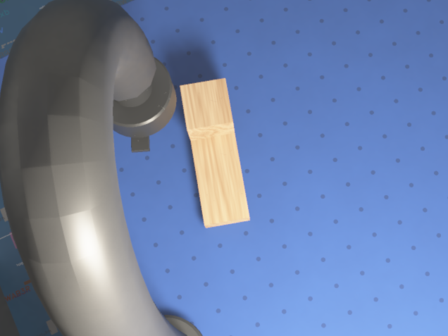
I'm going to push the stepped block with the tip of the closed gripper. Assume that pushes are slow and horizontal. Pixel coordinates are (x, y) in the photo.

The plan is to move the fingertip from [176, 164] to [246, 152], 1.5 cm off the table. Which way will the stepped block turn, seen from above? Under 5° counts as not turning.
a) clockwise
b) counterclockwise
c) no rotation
b
